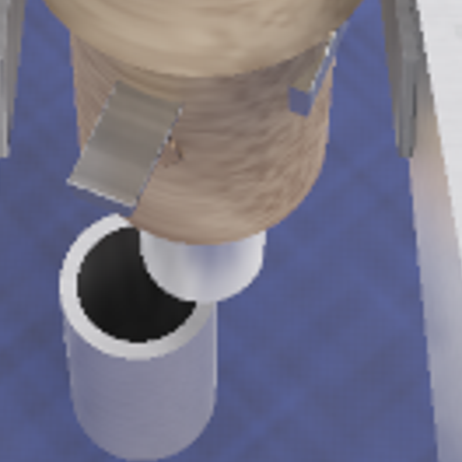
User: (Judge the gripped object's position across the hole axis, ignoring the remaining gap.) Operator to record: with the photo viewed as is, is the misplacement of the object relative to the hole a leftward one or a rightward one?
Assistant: Rightward
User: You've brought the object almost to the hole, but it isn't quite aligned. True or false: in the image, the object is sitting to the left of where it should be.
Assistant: False
